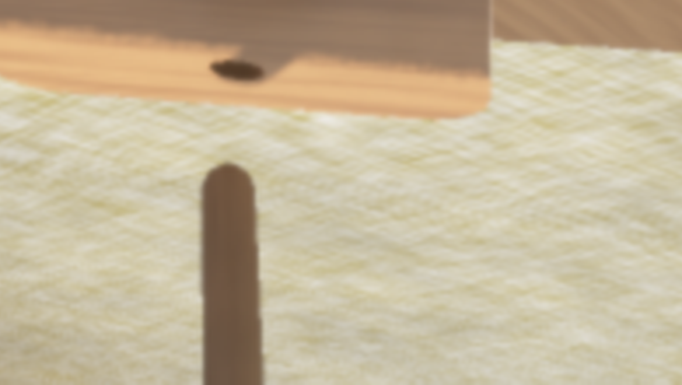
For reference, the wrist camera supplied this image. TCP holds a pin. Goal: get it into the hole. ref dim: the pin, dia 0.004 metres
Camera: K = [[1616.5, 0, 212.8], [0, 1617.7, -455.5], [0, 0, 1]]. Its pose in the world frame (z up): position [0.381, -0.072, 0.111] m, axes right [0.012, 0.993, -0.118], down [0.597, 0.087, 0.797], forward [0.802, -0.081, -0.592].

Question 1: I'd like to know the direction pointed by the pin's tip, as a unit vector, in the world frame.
[0.41, -0.13, -0.90]
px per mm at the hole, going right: 13.1
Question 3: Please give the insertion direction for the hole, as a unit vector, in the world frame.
[0.00, 0.00, -1.00]
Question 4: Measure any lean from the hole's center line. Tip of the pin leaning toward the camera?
No
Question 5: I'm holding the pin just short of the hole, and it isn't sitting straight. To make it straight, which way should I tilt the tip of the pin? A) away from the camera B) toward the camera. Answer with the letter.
B
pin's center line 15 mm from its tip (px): [232, 357]
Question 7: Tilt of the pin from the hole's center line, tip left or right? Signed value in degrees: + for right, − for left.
-7
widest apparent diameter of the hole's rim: 57 px
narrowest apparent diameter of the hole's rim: 19 px
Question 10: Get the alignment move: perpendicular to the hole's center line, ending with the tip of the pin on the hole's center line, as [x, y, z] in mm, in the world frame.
[-0.9, -0.1, 0.0]
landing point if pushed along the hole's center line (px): [238, 74]
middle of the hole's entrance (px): [236, 70]
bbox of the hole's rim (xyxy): [208, 60, 264, 80]
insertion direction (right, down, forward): [0.12, -0.80, 0.59]
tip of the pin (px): [227, 170]
